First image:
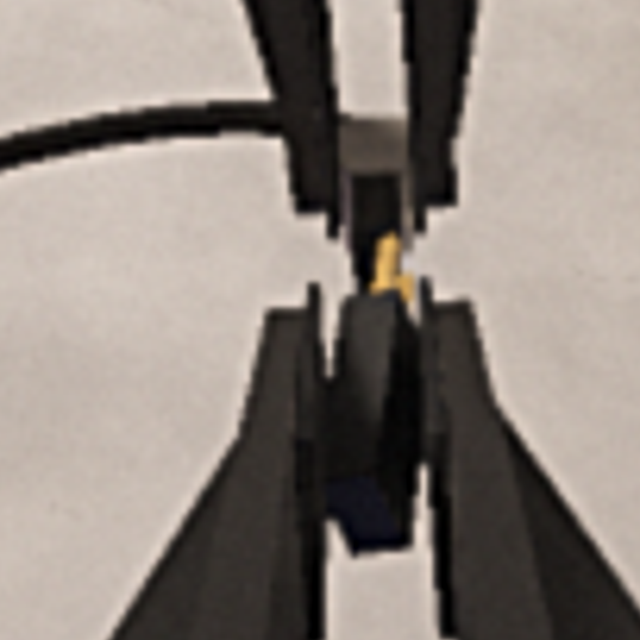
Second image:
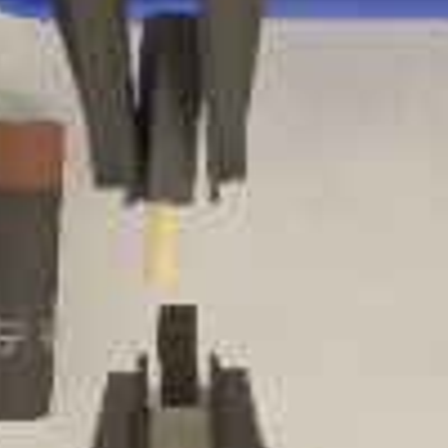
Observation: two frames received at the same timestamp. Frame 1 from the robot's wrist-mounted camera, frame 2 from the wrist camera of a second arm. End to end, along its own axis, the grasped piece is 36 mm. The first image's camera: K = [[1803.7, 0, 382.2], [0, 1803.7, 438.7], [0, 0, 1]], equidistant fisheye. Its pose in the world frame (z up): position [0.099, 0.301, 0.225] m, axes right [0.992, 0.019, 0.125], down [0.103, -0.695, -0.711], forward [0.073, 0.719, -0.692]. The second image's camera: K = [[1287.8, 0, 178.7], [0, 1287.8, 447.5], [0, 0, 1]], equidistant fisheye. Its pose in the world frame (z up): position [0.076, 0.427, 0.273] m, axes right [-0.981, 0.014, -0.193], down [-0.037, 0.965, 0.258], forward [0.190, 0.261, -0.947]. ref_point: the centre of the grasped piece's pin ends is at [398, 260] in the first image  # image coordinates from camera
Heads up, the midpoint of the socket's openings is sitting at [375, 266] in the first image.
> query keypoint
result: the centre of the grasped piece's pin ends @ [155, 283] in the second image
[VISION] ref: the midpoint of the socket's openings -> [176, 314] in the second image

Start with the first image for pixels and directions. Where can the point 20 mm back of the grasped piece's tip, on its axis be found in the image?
[379, 395]
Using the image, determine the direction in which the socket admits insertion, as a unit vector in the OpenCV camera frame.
[0.01, -0.62, 0.79]
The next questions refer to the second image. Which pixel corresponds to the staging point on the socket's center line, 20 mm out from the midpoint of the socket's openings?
[171, 170]
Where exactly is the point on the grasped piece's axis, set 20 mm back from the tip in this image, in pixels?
[165, 133]
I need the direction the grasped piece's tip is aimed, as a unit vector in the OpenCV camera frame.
[-0.07, 0.97, 0.22]
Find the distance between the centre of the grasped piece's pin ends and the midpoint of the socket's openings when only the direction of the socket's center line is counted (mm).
5.5
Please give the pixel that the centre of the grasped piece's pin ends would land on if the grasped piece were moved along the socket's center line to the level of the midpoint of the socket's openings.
[156, 323]
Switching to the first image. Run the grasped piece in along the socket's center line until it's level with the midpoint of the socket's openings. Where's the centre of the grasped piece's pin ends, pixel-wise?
[398, 232]
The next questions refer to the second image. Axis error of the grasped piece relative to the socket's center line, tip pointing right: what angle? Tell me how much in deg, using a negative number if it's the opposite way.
-6
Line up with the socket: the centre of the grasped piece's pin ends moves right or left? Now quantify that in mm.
2.8 mm right
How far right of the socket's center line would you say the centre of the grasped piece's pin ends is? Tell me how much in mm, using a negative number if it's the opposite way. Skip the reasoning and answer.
-2.8
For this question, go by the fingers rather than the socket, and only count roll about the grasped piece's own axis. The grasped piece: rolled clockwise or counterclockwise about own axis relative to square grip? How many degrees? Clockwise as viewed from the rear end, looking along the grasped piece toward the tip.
Hard to tell from this view: probably between 4° counterclockwise and 34° counterclockwise. A closer look or another angle would help.
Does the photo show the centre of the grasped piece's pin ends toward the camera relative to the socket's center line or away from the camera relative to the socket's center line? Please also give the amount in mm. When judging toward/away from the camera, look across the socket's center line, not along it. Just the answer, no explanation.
4.0 mm toward
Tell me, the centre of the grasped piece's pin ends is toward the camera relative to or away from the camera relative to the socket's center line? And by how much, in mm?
4.0 mm toward
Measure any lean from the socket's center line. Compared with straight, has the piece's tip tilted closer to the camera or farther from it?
Closer to the camera.
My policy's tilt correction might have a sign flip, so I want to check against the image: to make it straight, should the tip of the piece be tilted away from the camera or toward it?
The tip should be tilted away from the camera.
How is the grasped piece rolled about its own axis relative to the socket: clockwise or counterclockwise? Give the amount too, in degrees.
Unclear from this view: somewhere between 0° and 29° counterclockwise. I'd look again from closer, or from another side.
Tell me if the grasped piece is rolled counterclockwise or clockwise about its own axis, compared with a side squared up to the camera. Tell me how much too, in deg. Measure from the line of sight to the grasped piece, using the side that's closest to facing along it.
Unclear from this view: probably between 1° clockwise and 41° counterclockwise. A closer look or another angle would help.
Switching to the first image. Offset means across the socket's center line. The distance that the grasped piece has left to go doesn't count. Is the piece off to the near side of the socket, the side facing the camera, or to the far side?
near
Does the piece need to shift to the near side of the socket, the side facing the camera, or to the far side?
far
